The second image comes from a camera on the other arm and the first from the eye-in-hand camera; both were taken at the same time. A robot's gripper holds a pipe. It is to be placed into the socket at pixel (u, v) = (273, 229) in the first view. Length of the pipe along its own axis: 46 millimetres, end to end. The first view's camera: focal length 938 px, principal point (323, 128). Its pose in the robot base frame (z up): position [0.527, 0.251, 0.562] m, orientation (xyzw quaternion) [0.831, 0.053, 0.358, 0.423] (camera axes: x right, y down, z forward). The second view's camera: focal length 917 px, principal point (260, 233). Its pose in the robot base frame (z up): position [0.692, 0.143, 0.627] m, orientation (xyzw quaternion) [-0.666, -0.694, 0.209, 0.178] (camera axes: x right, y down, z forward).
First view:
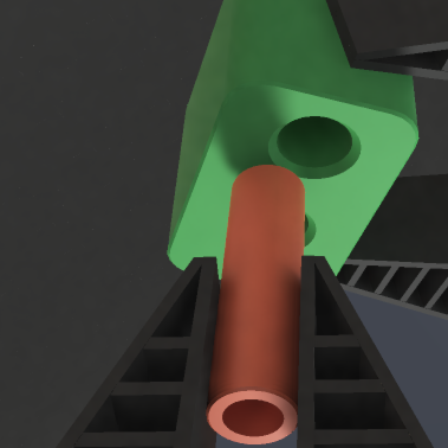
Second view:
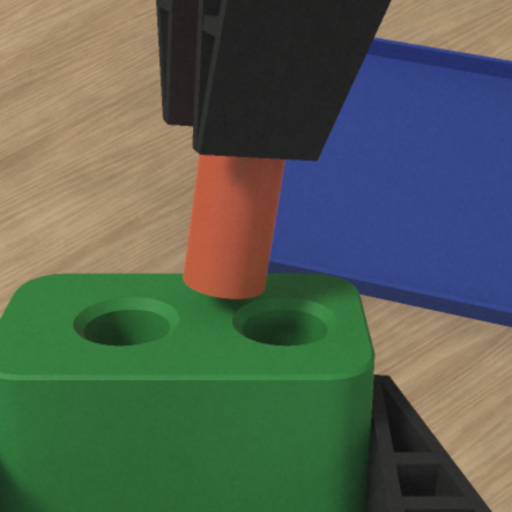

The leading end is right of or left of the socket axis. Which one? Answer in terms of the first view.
Left
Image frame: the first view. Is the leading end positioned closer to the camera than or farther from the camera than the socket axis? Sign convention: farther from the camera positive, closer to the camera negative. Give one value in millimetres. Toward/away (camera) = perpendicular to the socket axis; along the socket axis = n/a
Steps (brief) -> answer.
The first view: leading end at (268, 193), socket at (273, 229)
The second view: leading end at (224, 281), socket at (126, 320)
Let g be the gap along the axis, d the offset away from the first view's camera, and s the offset to the right in the first view
s ≈ -1.3 mm
In the first view it looks -6.3 mm out along the axis: 0.79 g + 0.61 d = -6.3
In the second view it looks 15.4 mm across the axis (right is positive): -0.99 d + 0.12 s = 15.4
Solving: g = 4.2 mm, d = -15.7 mm
Answer: -15.7
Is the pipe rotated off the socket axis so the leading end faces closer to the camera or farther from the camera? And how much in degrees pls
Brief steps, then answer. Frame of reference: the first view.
If it were straight, the pipe would be seen about 50° from end-on
It's seen about 42° from end-on
Its tail end leans 50 - 42 = 8° closer to the camera, so its leading end points farther from the camera
Answer: 8° farther
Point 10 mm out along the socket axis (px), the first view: (272, 273)
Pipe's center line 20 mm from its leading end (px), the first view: (262, 277)
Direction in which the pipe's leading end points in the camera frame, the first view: [0.00, -0.61, 0.79]
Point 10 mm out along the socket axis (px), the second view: (123, 260)
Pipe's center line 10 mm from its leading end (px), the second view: (232, 221)
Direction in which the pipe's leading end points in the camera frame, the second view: [-0.15, 0.94, 0.32]
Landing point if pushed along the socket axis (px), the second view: (224, 304)
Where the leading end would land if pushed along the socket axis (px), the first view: (269, 175)
